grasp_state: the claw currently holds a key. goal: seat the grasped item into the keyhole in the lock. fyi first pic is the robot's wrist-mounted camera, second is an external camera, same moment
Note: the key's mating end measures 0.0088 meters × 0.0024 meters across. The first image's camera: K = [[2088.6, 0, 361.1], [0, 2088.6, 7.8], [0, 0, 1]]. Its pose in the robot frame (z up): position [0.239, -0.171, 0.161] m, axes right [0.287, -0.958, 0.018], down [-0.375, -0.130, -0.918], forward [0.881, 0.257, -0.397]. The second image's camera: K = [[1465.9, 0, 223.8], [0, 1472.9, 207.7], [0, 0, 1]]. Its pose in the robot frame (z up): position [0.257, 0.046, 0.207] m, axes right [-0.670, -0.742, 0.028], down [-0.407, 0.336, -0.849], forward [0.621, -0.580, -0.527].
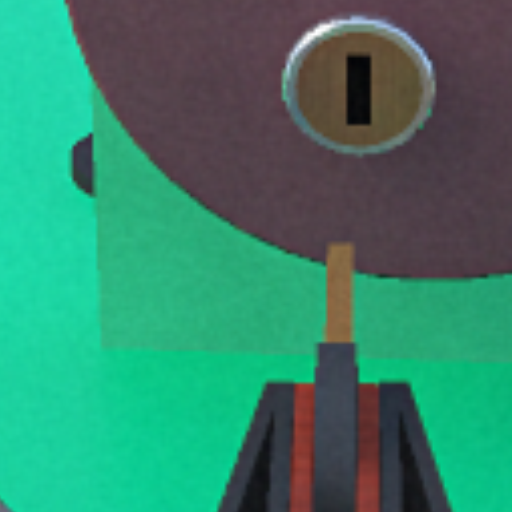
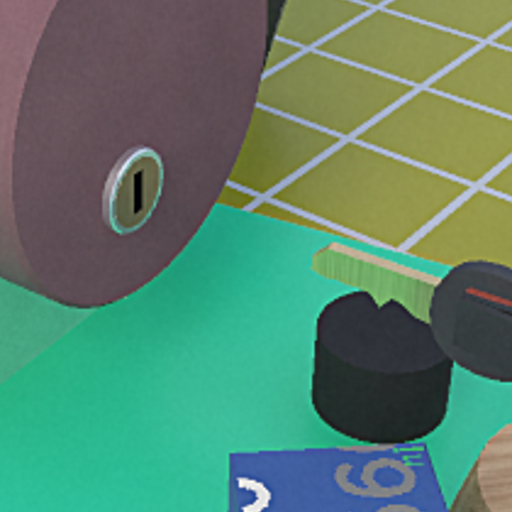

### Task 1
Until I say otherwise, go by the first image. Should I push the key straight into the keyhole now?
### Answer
Not yet. Tilt the key's tail end 2° left, pivoting on its tip. Then slide it straight in.

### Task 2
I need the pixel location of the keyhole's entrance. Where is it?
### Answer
[358, 89]

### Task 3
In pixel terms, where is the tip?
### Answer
[340, 267]

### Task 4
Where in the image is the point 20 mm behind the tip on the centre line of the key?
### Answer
[338, 381]

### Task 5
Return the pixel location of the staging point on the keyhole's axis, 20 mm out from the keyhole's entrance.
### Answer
[350, 170]

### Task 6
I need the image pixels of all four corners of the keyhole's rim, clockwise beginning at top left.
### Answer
[347, 53], [371, 54], [370, 125], [346, 124]

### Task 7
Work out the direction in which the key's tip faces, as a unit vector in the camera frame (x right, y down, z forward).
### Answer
[0.00, -0.39, 0.92]

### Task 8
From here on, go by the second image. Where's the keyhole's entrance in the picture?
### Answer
[138, 192]

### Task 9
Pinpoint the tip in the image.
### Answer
[314, 260]

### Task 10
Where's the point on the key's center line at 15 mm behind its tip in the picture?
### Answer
[388, 285]

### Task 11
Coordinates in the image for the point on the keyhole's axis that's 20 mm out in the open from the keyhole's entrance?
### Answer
[222, 224]

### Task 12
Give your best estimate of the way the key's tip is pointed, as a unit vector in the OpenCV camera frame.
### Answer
[-0.85, -0.29, 0.43]

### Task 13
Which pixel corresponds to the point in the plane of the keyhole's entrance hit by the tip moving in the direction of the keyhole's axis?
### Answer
[137, 192]

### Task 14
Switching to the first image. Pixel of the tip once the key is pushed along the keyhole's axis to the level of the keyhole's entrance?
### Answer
[358, 89]
